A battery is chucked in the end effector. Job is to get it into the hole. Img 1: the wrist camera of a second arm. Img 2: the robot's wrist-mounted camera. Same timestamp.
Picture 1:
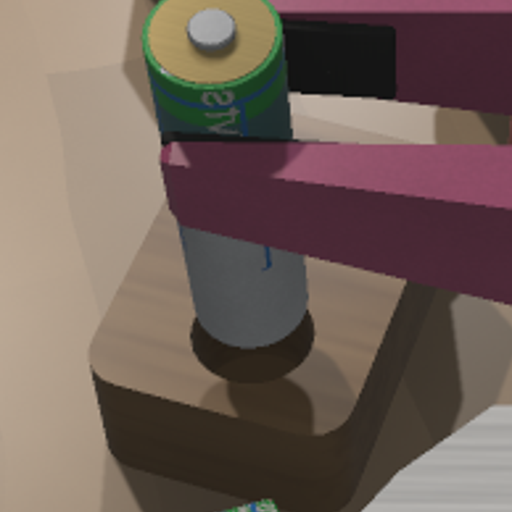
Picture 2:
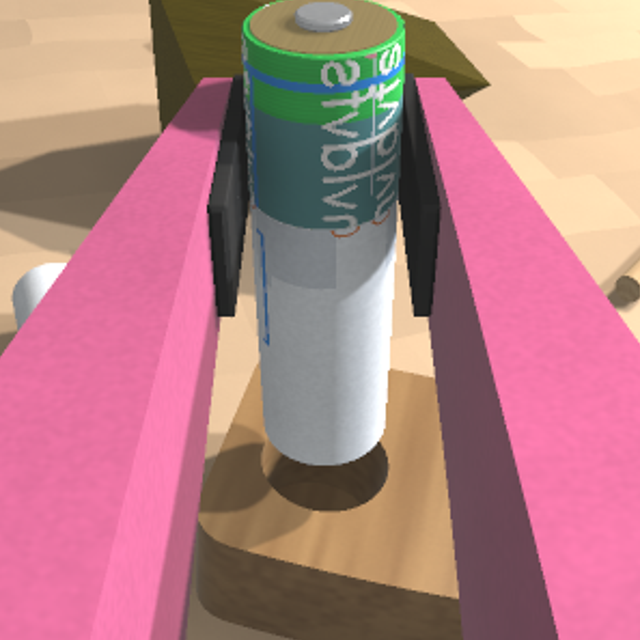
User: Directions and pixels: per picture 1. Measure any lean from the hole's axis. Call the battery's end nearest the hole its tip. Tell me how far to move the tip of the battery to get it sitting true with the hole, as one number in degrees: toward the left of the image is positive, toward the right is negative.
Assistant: 1.5°
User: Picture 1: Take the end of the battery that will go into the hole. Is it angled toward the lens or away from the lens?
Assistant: Away from the lens
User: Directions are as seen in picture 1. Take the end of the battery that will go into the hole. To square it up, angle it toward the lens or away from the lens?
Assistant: Toward the lens
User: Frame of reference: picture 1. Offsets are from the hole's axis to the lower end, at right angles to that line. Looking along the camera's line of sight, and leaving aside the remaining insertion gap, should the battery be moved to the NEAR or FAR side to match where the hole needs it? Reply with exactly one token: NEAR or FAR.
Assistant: FAR
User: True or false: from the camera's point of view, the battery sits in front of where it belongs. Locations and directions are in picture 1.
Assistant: True
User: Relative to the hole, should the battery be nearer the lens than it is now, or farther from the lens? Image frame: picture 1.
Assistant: Farther
